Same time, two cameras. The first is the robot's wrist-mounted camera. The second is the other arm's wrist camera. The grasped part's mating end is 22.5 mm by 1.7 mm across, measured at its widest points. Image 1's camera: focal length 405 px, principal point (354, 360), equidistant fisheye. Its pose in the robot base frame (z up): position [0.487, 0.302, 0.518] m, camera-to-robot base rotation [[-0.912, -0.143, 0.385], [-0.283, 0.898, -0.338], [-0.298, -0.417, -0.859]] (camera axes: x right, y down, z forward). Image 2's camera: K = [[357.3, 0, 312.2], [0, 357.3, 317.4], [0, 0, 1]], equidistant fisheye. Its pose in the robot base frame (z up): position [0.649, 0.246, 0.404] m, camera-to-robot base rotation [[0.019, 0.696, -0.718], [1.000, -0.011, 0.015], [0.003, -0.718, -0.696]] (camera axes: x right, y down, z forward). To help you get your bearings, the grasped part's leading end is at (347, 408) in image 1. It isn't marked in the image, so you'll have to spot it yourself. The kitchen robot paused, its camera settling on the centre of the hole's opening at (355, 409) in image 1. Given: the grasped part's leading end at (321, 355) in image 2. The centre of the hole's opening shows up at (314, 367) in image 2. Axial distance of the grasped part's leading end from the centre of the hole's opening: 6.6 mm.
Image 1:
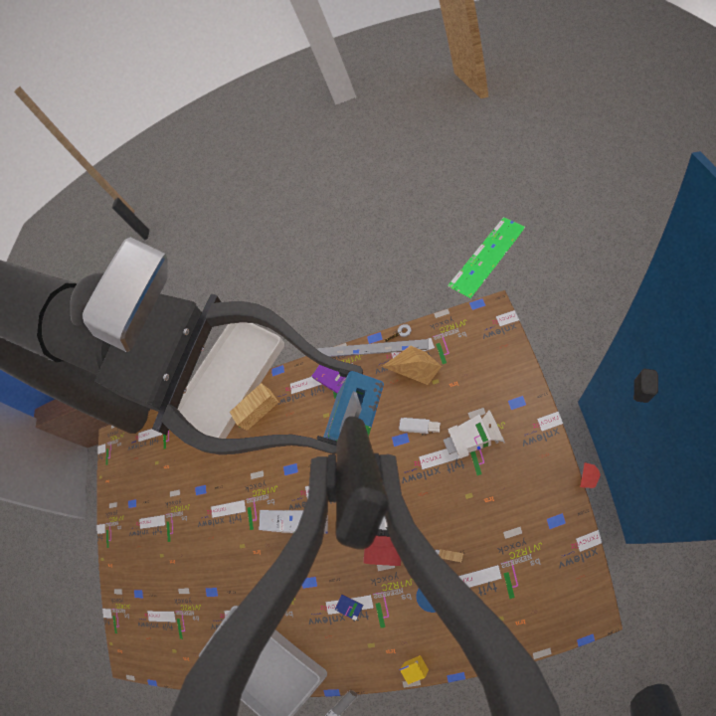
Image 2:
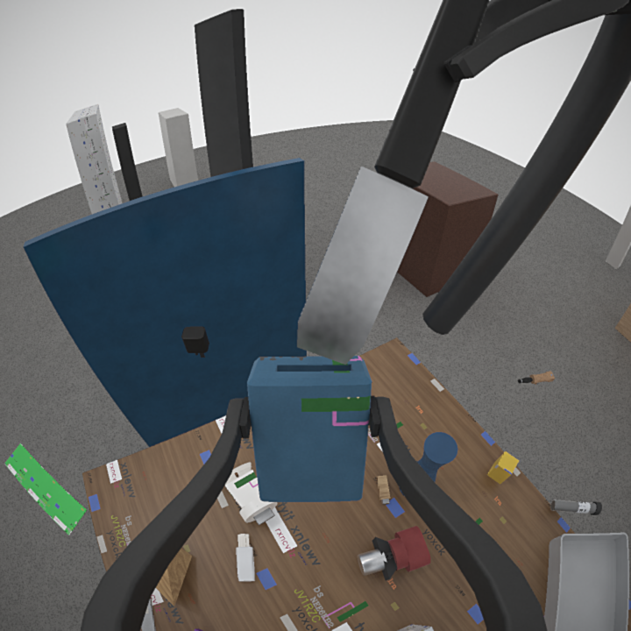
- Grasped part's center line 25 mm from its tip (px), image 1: (348, 417)
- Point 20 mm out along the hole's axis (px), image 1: (361, 402)
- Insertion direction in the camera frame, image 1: [-0.16, 0.30, 0.94]
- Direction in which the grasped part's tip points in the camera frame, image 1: [-0.04, -0.05, 1.00]
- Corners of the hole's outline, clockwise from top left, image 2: (277, 364), (351, 364), (353, 370), (276, 371)
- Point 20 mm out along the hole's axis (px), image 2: (314, 312)
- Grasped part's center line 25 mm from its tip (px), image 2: (351, 285)
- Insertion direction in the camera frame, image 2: [0.01, 0.96, 0.28]
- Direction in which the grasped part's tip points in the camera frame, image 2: [-0.37, 0.89, 0.26]
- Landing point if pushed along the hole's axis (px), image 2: (321, 373)
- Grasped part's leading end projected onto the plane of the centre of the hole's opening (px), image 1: (345, 410)

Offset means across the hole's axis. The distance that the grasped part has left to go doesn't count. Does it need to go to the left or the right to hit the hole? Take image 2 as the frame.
left

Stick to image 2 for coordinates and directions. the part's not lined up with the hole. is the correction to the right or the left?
to the left

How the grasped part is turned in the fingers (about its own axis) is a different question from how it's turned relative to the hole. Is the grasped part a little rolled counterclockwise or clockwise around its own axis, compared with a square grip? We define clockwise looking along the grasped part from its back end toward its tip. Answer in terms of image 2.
Clockwise

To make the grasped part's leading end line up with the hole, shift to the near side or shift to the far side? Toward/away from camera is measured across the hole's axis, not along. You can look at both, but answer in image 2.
Far side

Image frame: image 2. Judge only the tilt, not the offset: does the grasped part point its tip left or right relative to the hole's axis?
Left

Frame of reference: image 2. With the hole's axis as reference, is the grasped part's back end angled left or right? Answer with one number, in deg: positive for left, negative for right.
-22

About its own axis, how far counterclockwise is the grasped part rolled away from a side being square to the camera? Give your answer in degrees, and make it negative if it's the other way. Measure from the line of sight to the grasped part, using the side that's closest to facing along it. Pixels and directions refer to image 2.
10

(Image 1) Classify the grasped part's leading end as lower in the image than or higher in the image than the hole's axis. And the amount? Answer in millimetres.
Lower, 1 mm

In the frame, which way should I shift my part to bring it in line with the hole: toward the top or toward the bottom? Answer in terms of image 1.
top
